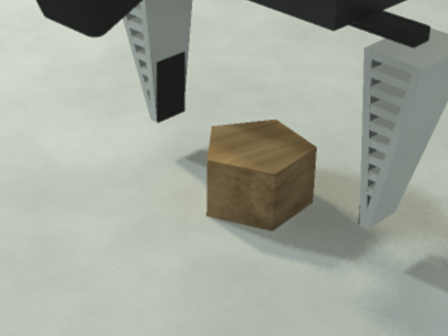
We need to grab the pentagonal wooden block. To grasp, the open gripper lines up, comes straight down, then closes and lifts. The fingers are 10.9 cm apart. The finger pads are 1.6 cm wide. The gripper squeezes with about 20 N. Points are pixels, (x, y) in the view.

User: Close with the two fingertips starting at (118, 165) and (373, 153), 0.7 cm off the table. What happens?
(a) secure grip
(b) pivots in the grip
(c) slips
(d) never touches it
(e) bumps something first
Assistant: a
